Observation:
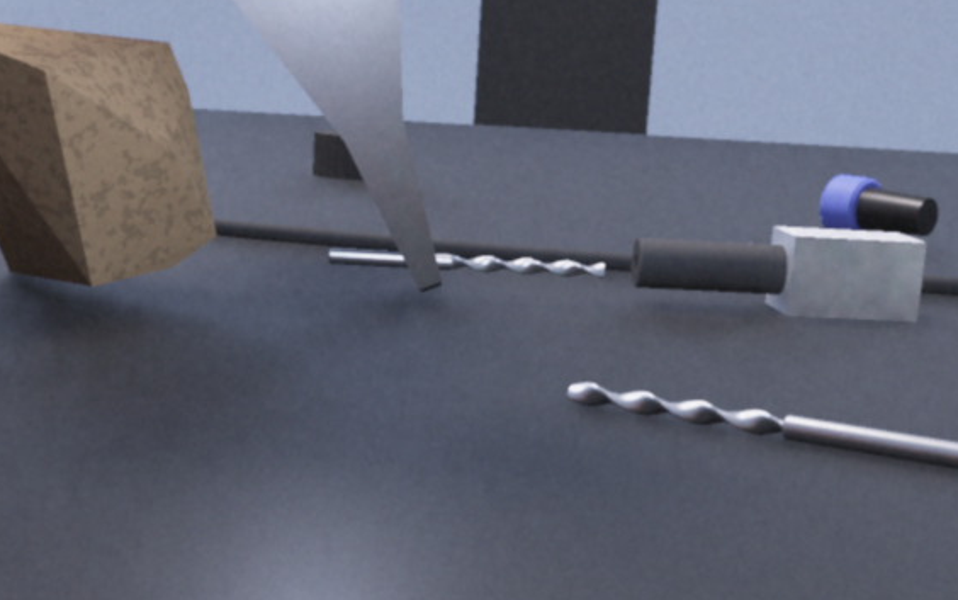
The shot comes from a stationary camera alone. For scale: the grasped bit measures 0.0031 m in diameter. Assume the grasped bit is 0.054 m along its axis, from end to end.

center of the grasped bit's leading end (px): [603, 271]
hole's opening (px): [635, 262]
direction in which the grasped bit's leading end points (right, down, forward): [1.00, 0.06, -0.02]
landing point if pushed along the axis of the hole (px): [642, 273]
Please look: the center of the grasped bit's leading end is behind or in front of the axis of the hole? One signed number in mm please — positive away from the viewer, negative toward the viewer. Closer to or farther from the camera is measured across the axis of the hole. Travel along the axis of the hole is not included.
-7
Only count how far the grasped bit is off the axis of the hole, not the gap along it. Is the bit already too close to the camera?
Yes
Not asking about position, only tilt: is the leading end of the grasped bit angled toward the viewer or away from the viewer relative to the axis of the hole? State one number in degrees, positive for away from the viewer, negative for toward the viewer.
-5
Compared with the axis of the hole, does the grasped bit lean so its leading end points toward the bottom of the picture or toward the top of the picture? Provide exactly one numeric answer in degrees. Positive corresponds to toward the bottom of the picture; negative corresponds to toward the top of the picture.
0
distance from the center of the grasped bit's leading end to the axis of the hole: 8 mm
